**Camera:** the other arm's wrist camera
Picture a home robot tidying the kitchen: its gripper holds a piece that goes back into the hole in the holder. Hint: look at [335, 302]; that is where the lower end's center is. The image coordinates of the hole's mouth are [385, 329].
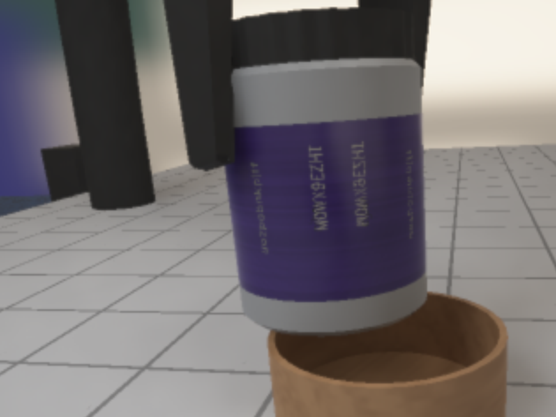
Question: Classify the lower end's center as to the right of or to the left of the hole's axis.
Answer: Left
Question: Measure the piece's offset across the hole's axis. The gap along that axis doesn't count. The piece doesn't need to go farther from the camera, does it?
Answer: No, it doesn't.
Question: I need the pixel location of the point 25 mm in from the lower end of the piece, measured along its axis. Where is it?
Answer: [329, 229]
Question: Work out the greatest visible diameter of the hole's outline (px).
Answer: 225
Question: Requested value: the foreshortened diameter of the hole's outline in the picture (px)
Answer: 91
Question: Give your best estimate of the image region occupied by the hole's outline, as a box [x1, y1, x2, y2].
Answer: [275, 291, 499, 382]
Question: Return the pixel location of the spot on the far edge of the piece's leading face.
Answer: [336, 277]
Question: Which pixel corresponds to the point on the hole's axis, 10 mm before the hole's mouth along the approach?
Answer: [384, 298]
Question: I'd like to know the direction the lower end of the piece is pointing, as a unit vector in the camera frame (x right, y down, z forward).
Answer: [0.07, 0.96, 0.28]
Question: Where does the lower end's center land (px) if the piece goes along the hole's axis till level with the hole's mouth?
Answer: [335, 310]
